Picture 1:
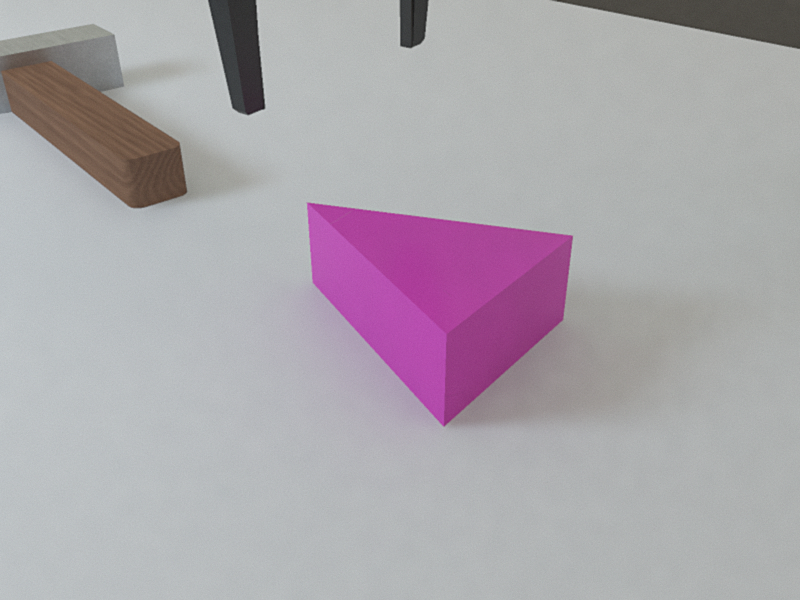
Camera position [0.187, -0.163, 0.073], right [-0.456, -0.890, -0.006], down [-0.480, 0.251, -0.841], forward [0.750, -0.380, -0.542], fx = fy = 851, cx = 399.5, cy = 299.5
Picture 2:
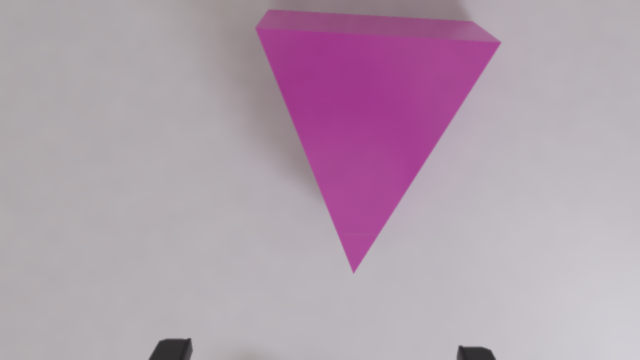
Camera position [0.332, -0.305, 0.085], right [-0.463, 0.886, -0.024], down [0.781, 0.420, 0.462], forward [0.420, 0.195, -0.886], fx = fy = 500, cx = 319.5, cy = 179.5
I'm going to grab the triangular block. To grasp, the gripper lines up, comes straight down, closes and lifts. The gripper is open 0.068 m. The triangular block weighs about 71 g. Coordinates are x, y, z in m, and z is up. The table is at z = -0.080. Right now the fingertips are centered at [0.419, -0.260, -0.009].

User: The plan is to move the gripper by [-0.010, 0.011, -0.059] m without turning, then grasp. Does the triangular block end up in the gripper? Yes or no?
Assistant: Yes

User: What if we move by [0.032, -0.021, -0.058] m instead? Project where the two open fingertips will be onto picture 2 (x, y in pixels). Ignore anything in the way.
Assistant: [147, 263] and [326, 267]

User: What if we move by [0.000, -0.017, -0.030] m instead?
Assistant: [164, 250] and [388, 256]

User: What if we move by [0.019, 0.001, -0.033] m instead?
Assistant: [198, 307] and [403, 312]

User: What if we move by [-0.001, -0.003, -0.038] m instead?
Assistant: [212, 250] and [424, 255]

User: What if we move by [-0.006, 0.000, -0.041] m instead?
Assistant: [230, 237] and [440, 242]
